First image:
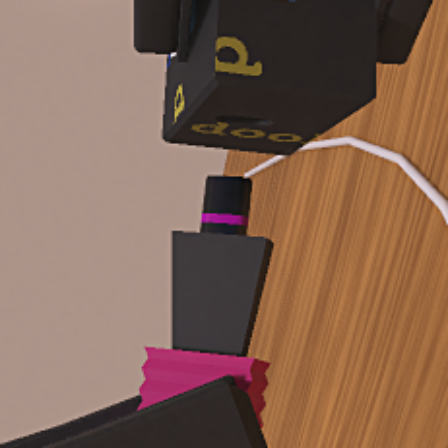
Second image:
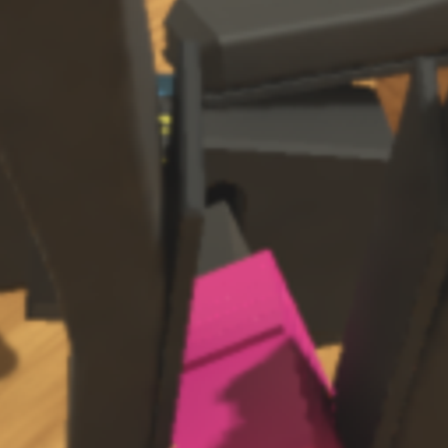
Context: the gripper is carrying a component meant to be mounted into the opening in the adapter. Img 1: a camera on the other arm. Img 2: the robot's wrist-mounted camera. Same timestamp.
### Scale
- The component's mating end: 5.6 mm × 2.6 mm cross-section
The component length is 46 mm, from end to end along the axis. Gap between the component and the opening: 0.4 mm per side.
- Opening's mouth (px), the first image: (243, 121)
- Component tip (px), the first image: (229, 178)
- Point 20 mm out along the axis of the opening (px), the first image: (234, 290)
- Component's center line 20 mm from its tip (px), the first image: (209, 349)
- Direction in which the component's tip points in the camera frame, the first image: [0.12, -0.98, 0.13]
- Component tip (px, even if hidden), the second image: (222, 239)
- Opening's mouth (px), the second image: (222, 217)
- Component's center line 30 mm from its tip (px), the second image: (254, 411)
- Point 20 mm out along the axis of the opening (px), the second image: (239, 329)
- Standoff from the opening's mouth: 0.007 m
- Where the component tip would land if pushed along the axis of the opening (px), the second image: (217, 204)
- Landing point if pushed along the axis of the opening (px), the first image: (232, 120)

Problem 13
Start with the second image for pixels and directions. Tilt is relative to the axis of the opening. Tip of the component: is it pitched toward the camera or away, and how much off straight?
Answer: Away, 3.0°

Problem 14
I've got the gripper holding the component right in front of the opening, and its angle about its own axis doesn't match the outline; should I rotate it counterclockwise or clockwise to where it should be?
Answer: Rotate it 27.8° clockwise.

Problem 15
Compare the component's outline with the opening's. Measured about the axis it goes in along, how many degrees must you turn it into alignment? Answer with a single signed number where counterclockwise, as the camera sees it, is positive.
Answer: -27.8 degrees

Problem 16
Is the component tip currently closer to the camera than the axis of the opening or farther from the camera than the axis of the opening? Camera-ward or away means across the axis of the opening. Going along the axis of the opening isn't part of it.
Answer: Closer

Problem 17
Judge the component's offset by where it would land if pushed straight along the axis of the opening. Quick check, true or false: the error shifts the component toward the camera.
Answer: True
